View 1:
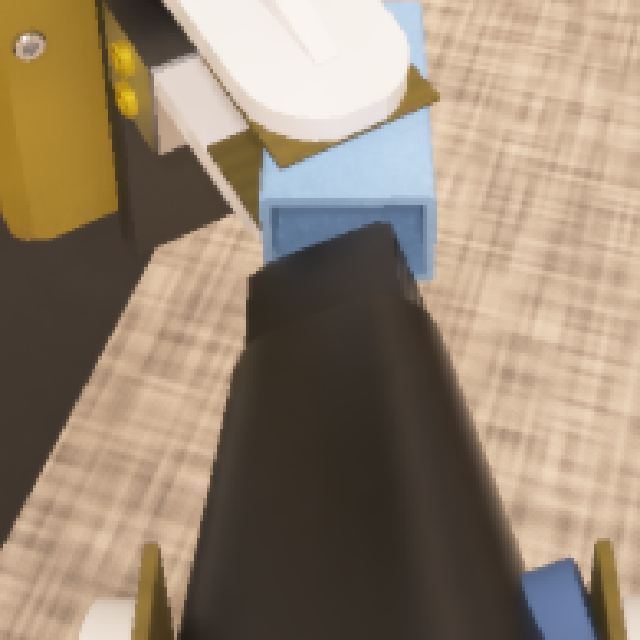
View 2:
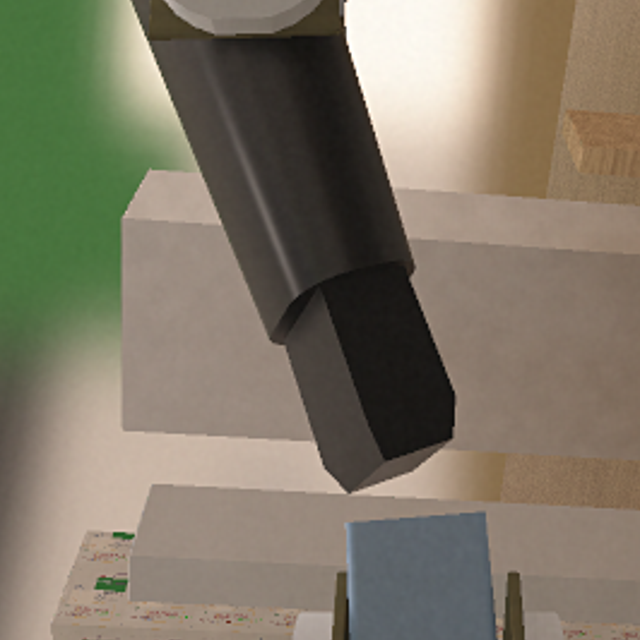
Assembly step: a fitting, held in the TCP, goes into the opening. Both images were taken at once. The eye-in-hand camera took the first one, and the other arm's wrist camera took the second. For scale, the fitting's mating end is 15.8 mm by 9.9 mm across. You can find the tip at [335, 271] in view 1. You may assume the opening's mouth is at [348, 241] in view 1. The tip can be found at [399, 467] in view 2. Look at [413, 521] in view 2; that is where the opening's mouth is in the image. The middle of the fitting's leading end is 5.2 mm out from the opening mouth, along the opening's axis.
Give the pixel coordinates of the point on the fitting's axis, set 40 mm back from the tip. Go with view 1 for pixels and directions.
[355, 555]
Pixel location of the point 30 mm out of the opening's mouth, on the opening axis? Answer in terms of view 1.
[347, 495]
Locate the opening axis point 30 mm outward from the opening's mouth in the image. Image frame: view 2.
[395, 237]
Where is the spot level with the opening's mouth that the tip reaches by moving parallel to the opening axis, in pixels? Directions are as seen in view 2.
[402, 521]
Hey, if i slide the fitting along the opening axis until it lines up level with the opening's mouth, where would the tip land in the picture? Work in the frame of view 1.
[336, 234]
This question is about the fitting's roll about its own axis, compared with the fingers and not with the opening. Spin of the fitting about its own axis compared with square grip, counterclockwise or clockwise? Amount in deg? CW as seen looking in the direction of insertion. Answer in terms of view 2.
counterclockwise, 20°
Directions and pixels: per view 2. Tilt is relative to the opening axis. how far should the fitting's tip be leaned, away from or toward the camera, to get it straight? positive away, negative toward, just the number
+3°
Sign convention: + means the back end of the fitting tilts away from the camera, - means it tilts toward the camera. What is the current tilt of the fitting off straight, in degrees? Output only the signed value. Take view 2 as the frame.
+3
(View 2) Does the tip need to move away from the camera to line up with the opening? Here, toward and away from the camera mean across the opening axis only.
yes
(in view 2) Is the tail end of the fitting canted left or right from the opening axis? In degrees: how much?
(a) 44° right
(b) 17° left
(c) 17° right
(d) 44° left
b
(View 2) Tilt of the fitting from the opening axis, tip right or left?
right
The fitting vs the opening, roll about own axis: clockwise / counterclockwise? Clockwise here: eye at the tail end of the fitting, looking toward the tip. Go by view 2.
counterclockwise
